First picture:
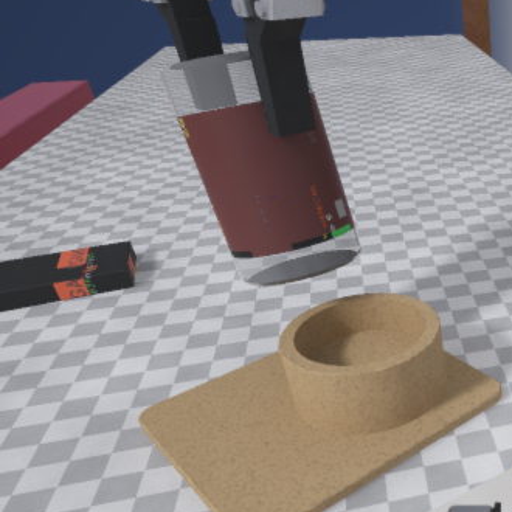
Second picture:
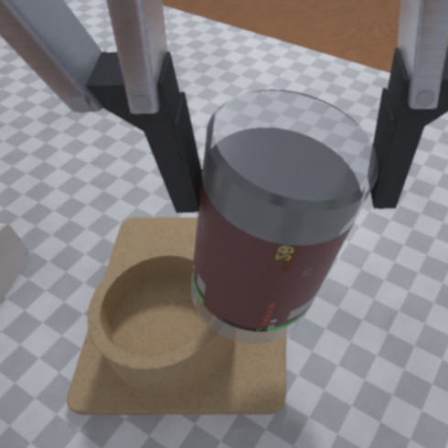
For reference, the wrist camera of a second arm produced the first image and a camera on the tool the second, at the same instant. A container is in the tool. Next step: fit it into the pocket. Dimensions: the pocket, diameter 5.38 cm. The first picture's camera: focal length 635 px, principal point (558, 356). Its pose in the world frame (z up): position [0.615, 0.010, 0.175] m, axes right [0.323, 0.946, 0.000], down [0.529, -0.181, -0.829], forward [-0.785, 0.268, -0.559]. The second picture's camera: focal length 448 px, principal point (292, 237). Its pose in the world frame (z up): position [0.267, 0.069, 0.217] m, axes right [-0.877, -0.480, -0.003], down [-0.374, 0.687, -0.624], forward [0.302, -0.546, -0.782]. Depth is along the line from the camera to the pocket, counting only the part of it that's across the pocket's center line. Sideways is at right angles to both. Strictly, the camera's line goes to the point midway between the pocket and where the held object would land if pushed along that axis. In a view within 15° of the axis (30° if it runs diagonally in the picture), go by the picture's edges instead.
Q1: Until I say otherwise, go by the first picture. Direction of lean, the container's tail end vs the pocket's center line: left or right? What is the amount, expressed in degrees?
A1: 6 degrees left

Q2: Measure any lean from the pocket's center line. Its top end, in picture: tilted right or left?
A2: left

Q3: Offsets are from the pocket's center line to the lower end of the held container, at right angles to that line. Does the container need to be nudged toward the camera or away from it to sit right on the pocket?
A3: Toward it

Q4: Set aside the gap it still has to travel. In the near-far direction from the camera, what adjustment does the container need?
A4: Move it nearer the camera.

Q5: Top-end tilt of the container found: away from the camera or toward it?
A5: The top end is tilted 12° away from the camera.

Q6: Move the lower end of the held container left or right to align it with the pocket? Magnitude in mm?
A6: 17.1 mm right

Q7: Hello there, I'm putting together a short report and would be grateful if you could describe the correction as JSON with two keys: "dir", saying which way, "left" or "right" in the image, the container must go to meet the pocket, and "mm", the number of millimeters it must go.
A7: {"dir": "right", "mm": 17.1}
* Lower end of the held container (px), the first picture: (304, 266)
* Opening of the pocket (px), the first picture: (361, 329)
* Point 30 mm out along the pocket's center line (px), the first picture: (347, 264)
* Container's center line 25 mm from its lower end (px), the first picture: (285, 211)
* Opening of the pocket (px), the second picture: (159, 301)
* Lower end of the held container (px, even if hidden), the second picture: (251, 290)
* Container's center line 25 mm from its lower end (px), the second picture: (261, 257)
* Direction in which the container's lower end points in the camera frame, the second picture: [-0.22, 0.61, 0.76]
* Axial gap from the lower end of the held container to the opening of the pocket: 13.6 mm
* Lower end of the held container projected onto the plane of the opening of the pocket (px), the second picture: (253, 305)
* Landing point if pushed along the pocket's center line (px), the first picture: (311, 293)
